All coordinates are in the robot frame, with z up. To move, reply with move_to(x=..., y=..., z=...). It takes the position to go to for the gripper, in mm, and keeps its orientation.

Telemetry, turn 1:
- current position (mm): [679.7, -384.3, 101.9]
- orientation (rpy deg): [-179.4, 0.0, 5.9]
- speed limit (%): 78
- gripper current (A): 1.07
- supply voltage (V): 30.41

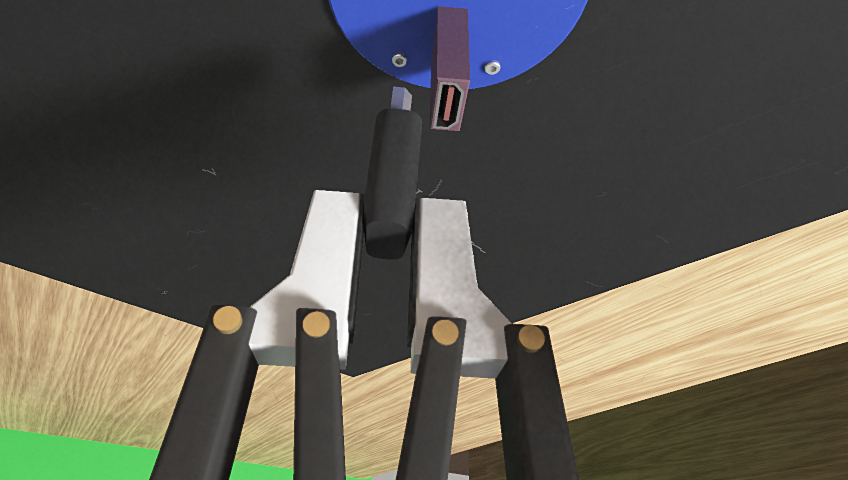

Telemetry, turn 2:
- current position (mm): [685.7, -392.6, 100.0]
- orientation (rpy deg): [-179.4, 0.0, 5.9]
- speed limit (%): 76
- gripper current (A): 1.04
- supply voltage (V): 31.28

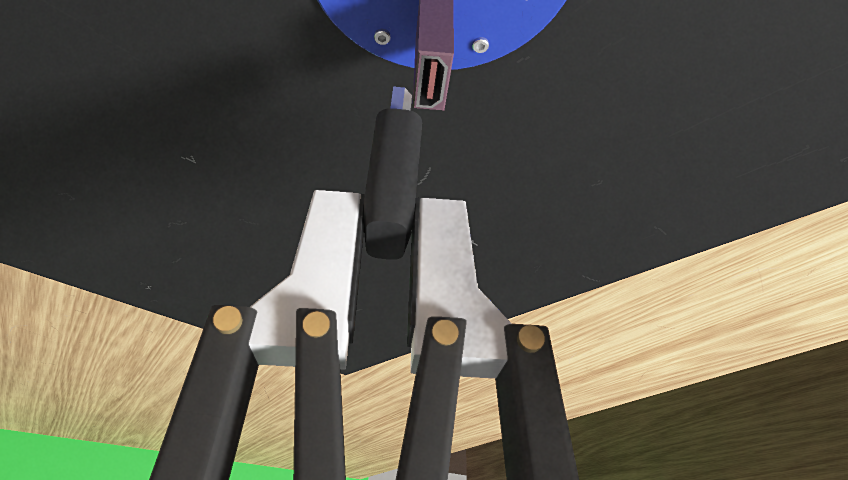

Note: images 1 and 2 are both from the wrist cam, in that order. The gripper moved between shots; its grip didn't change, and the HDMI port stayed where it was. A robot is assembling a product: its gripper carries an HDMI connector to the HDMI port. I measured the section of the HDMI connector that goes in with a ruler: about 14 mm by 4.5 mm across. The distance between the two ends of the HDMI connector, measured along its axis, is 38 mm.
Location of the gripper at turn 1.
[679.7, -384.3, 101.9]

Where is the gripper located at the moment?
[685.7, -392.6, 100.0]

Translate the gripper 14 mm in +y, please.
move_to(x=685.7, y=-378.6, z=100.0)

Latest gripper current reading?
1.04 A
